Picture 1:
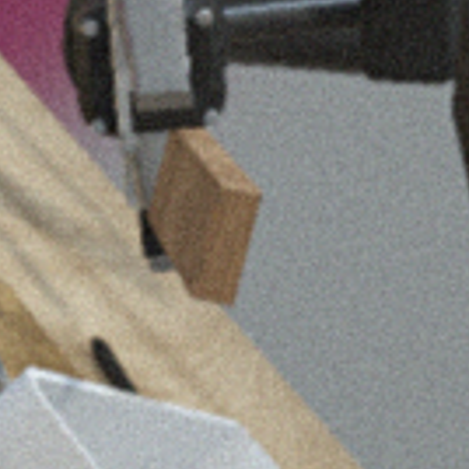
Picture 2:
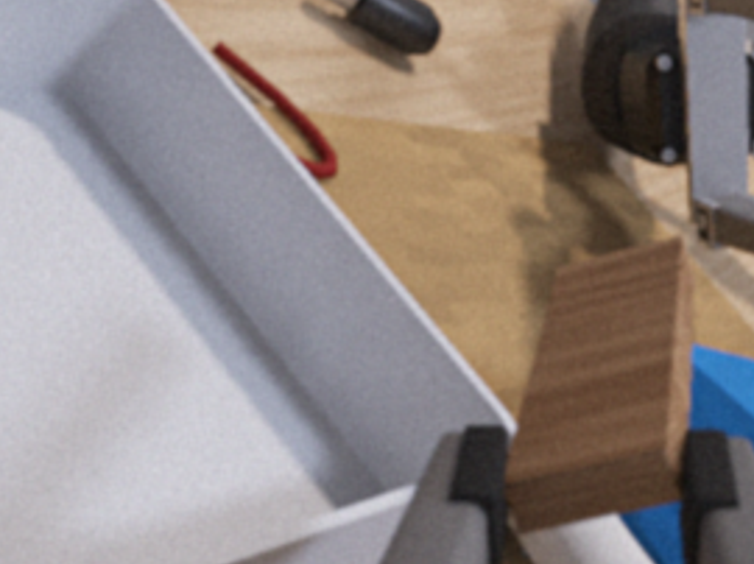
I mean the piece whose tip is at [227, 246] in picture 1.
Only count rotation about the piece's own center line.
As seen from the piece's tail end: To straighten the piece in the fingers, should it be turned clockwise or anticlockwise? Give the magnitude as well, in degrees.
19 degrees clockwise
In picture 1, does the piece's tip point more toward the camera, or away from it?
Toward
